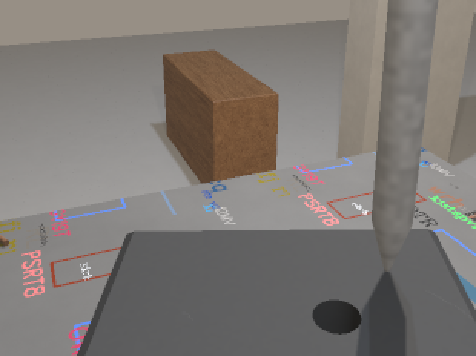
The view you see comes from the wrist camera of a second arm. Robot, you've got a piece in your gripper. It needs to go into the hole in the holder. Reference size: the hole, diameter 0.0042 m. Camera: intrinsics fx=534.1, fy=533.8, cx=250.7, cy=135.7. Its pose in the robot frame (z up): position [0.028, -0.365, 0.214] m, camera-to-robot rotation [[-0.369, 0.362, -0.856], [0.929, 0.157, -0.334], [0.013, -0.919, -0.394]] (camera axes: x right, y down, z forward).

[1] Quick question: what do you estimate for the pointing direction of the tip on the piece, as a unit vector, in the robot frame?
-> [-0.02, 0.03, -1.00]

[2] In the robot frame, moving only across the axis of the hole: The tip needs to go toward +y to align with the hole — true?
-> No

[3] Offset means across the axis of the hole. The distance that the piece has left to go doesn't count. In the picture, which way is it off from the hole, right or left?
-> right

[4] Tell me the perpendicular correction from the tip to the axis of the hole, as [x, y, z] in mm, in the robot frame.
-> [7.8, -3.1, -0.2]

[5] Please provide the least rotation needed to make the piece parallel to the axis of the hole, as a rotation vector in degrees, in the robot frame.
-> [0, 0, 0]

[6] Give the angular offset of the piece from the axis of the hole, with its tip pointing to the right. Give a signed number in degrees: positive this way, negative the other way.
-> 0

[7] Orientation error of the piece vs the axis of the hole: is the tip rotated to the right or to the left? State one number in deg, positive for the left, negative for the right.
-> 0

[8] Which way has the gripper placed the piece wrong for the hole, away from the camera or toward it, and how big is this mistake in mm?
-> Away from the camera, 7.3 mm.

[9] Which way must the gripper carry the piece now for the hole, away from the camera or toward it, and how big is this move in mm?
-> Toward the camera, 7.3 mm.

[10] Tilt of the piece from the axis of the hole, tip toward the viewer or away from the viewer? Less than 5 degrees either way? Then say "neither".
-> neither

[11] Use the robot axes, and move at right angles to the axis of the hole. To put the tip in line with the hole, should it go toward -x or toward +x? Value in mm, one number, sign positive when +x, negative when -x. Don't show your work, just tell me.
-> 7.8
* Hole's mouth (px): [336, 316]
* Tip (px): [387, 269]
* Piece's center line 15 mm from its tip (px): [400, 127]
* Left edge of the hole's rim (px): [312, 312]
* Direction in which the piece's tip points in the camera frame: [0.02, 0.92, 0.40]
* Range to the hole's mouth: 5.0 cm
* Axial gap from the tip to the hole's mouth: 0.2 mm
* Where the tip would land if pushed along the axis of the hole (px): [387, 271]
